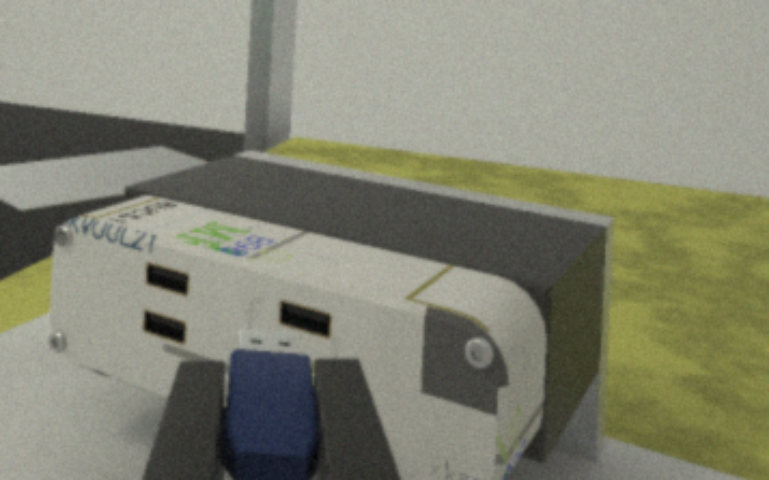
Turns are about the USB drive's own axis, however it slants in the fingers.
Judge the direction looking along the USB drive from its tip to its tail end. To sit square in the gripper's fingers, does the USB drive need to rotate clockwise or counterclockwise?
clockwise
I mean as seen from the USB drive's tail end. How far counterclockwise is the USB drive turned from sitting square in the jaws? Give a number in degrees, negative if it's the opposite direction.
-6
